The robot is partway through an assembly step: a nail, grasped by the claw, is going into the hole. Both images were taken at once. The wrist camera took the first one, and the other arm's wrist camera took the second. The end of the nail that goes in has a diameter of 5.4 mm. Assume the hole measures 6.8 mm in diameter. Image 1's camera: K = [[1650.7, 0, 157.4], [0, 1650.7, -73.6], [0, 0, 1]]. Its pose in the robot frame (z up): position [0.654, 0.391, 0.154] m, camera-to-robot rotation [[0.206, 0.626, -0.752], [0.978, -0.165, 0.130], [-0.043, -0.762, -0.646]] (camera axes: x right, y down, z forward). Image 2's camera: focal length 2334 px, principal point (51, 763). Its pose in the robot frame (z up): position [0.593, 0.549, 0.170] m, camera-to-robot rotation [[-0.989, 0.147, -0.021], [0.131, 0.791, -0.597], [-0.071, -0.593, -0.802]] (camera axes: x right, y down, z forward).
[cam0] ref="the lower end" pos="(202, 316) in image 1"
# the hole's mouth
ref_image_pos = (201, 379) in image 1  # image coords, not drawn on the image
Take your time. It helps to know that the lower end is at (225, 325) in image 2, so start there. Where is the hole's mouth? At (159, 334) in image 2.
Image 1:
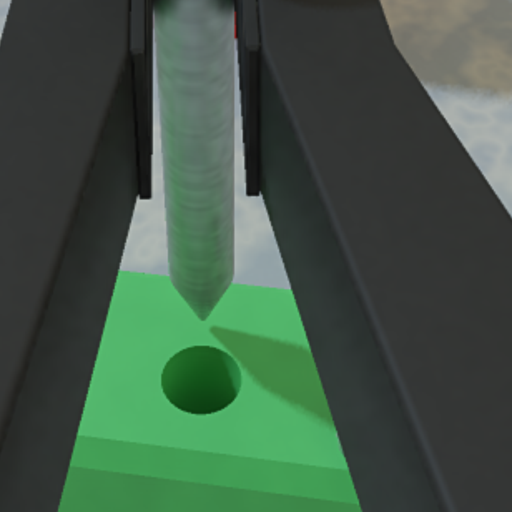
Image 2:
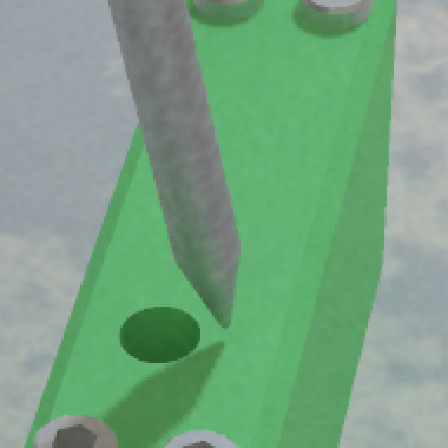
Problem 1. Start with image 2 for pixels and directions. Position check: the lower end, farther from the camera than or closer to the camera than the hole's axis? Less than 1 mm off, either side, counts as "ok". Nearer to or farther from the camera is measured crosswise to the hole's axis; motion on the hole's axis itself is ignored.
ok
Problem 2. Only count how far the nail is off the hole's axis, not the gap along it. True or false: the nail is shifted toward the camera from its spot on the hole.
True
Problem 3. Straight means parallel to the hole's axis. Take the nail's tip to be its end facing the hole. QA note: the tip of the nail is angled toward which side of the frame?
Right
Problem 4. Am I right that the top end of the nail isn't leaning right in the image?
Yes
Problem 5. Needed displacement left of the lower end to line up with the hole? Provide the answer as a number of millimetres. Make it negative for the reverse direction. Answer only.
5.4
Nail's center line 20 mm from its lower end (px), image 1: (199, 195)
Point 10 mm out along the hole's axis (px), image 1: (198, 306)
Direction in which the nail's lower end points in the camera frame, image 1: [0.03, 0.65, 0.76]
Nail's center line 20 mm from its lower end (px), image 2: (178, 132)
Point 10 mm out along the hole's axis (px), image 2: (155, 241)
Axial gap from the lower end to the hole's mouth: 1.3 mm
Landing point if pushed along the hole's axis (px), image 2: (225, 336)
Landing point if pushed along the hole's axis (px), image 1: (203, 325)
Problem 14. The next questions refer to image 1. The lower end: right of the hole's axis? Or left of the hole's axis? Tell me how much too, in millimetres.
0.4 mm right
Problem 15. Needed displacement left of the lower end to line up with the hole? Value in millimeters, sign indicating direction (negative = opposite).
0.4
